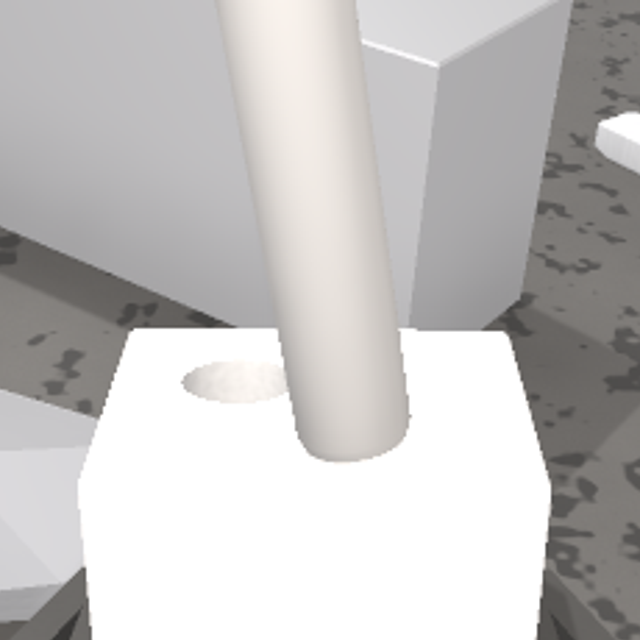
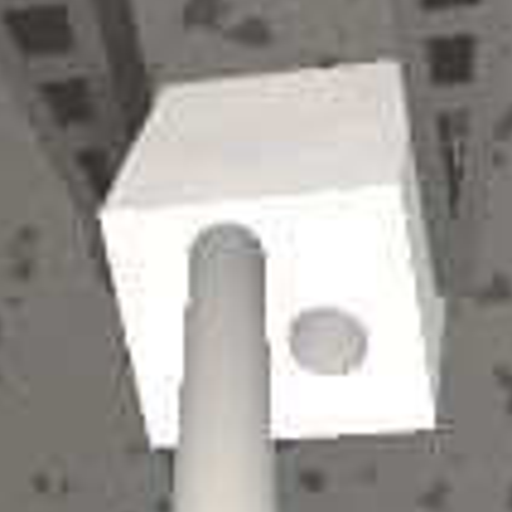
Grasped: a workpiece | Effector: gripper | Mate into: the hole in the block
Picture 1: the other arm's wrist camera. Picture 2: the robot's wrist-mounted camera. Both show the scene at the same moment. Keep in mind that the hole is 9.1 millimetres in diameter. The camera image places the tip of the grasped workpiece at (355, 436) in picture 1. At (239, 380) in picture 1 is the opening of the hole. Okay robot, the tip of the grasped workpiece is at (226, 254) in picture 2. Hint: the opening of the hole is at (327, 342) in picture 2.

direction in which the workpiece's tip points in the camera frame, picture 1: [0.16, 0.80, 0.58]
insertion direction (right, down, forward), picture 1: [0.00, 0.84, 0.54]
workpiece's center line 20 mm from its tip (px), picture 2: (225, 337)
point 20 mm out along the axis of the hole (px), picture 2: (306, 446)
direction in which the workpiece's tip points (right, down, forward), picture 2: [0.01, -0.33, 0.94]
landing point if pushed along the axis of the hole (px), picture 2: (227, 251)
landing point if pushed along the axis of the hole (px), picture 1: (355, 446)
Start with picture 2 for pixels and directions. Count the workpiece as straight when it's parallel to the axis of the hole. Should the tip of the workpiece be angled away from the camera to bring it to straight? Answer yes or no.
no
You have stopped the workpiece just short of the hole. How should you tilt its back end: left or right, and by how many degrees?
Left, 7.5°
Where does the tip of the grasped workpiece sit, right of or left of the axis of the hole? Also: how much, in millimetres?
12.9 mm left
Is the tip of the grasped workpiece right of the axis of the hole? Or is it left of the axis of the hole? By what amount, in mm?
12.9 mm left
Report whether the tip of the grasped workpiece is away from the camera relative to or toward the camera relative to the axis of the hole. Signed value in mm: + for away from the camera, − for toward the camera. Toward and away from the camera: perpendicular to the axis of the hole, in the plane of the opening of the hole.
-7.6
